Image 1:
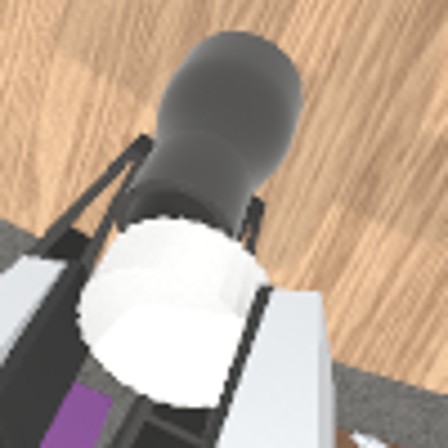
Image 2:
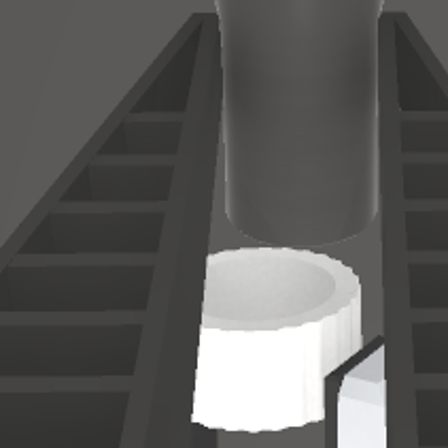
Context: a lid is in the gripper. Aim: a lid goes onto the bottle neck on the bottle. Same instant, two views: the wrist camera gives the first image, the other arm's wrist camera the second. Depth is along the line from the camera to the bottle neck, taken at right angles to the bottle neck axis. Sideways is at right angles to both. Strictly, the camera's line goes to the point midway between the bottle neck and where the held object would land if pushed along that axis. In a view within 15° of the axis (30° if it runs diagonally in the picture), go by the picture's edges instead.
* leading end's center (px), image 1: [190, 288]
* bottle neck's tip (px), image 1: [173, 232]
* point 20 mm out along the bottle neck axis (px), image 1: [141, 302]
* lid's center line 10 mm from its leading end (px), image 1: [170, 331]
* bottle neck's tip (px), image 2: [301, 211]
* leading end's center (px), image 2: [257, 287]
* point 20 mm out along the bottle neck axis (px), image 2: [303, 359]
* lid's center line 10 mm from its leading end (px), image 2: [260, 366]
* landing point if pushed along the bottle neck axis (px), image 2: [256, 217]
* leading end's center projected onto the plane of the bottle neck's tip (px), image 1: [201, 257]
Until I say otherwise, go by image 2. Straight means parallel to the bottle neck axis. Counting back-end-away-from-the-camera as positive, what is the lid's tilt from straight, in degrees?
-7 degrees
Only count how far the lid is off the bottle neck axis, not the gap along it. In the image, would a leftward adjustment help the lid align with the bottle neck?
No
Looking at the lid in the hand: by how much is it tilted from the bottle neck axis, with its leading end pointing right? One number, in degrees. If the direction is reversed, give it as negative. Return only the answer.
-1
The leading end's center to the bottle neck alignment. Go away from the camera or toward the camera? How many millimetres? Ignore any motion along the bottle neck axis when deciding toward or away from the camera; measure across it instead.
away, 1.2 mm
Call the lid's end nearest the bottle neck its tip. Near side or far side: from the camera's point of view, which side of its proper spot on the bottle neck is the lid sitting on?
Near side
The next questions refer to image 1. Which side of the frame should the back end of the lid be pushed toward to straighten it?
Right
